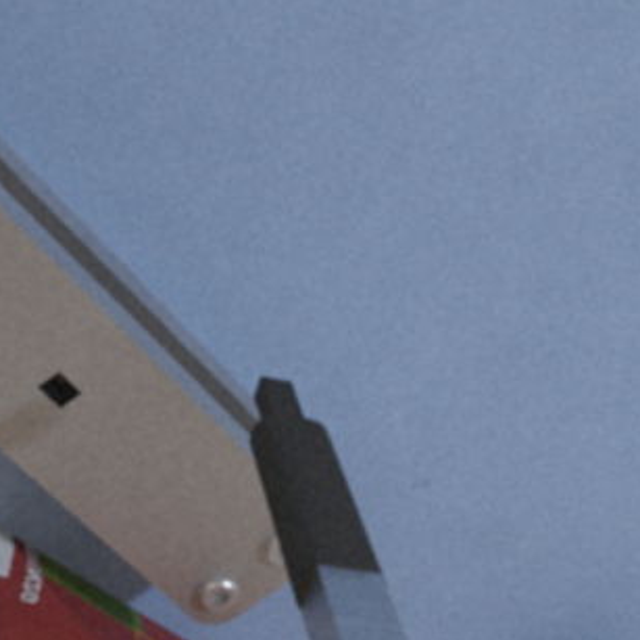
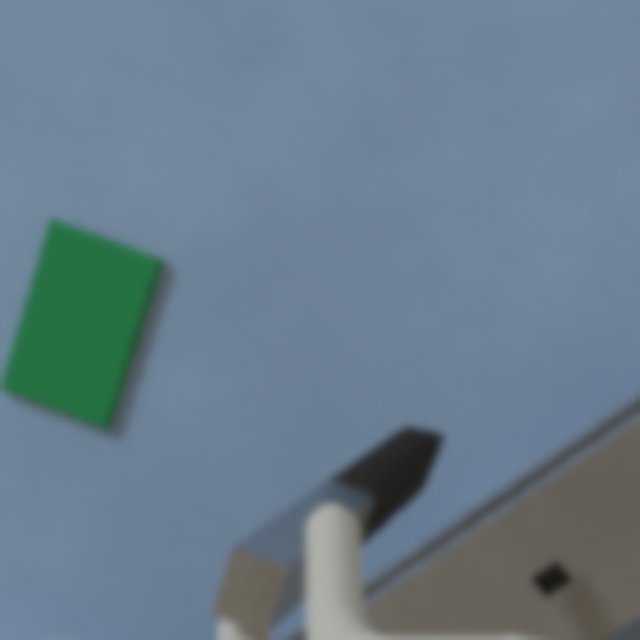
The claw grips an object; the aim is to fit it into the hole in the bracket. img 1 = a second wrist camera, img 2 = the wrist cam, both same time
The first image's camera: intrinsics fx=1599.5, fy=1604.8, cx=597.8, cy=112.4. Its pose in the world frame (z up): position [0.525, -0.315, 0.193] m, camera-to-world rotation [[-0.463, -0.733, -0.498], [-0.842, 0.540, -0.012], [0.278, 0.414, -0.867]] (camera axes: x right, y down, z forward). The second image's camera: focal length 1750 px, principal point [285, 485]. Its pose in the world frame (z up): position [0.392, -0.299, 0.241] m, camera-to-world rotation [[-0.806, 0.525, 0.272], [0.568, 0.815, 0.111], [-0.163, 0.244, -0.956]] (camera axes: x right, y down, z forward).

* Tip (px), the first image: [272, 388]
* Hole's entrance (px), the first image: [59, 390]
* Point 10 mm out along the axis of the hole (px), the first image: [58, 438]
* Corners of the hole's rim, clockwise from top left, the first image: [38, 387], [59, 372], [81, 393], [60, 407]
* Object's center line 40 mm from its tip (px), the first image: [341, 591]
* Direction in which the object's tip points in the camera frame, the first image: [-0.34, -0.30, 0.89]
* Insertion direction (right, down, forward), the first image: [-0.28, -0.41, 0.87]
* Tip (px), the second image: [430, 445]
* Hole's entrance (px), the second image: [552, 579]
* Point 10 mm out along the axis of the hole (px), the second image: [550, 602]
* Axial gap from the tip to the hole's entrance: 24.2 mm
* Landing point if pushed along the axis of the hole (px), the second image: [445, 404]
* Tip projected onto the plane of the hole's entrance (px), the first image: [252, 278]
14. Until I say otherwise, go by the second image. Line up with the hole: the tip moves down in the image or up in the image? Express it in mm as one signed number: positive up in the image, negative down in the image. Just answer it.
-23.1
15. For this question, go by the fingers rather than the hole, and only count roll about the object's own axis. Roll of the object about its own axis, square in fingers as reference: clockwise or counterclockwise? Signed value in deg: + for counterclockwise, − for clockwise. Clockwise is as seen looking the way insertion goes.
+25
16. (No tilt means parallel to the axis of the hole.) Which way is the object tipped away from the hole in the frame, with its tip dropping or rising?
dropping
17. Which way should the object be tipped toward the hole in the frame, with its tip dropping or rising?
rising
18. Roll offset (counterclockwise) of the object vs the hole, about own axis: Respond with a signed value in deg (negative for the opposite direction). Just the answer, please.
+35
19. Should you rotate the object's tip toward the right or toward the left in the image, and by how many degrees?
Toward the left, 7°
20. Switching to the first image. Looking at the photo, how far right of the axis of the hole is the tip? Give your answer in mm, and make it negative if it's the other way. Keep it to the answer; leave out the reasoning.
+23.9
